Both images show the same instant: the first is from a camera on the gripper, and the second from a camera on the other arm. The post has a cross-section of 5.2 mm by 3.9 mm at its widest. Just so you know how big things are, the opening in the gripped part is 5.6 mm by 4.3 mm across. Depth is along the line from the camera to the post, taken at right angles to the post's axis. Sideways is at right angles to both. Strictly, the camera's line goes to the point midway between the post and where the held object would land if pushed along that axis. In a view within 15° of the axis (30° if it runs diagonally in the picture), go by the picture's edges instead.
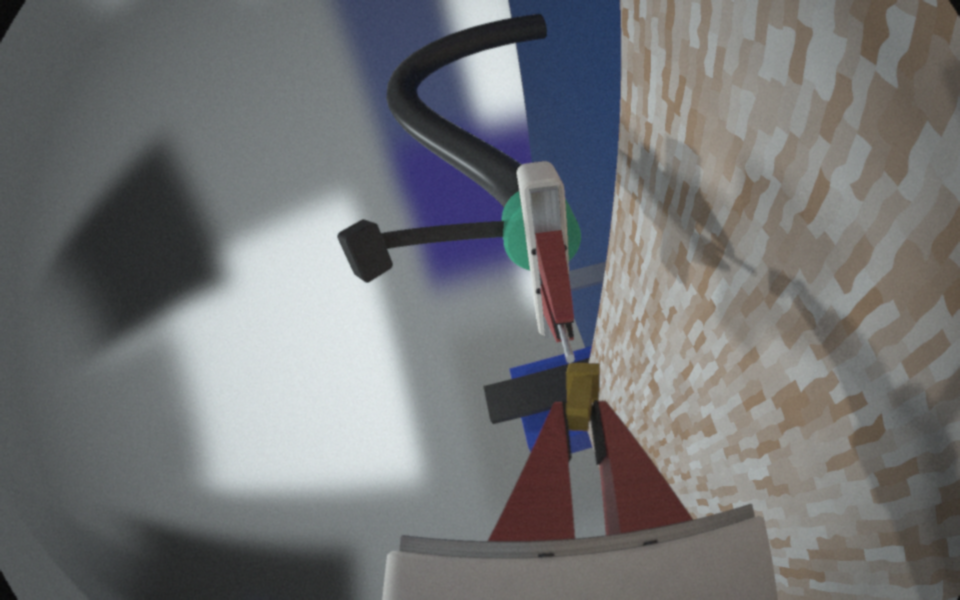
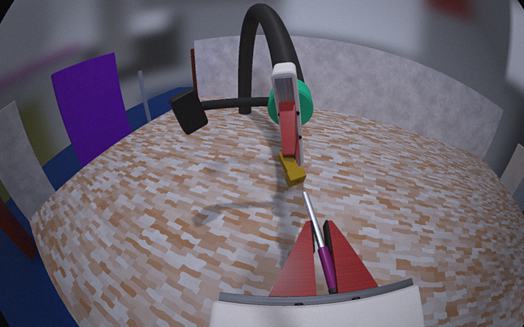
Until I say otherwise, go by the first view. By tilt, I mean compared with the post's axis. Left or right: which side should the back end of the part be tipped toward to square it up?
Right
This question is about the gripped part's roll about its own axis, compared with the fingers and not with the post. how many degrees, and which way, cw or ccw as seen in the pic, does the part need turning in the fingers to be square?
7.1° cw
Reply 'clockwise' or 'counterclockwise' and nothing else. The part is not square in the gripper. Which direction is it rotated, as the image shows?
counterclockwise
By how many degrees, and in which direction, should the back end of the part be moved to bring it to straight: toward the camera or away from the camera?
15.4°, away from the camera
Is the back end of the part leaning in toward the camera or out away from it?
toward
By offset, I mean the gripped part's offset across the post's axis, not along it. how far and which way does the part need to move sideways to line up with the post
4.2 mm left
